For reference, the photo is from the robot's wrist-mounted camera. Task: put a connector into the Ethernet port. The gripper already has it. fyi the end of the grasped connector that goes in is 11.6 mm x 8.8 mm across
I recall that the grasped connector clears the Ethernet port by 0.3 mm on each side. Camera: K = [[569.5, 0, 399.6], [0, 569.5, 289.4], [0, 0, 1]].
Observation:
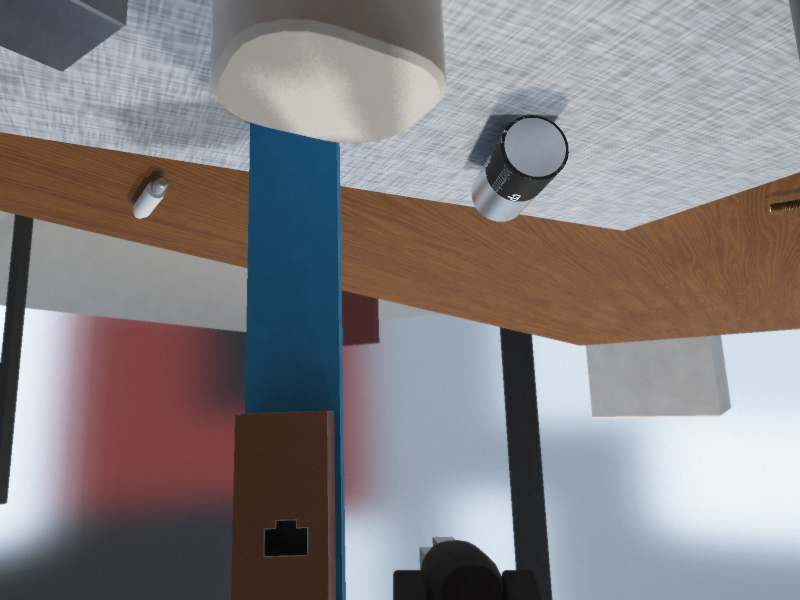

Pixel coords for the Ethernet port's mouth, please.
[285, 542]
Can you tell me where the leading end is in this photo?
[442, 560]
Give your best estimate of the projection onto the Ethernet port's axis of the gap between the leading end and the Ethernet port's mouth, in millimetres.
24.9 mm
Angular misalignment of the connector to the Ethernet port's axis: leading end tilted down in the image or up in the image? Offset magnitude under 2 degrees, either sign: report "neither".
down
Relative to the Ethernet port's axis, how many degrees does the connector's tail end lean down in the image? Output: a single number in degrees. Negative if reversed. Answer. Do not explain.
-3
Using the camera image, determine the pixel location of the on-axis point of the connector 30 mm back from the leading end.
[469, 594]
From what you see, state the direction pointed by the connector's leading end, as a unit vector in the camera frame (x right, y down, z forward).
[-0.10, 0.24, 0.97]
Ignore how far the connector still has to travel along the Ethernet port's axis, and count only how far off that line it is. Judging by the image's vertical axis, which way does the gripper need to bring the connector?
Down
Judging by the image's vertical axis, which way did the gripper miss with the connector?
Up
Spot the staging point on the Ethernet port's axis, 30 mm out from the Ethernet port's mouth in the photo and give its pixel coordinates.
[260, 573]
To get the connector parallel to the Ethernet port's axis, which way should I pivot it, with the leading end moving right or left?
right
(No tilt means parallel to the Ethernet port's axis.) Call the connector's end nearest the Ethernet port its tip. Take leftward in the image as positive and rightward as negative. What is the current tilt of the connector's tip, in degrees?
6°
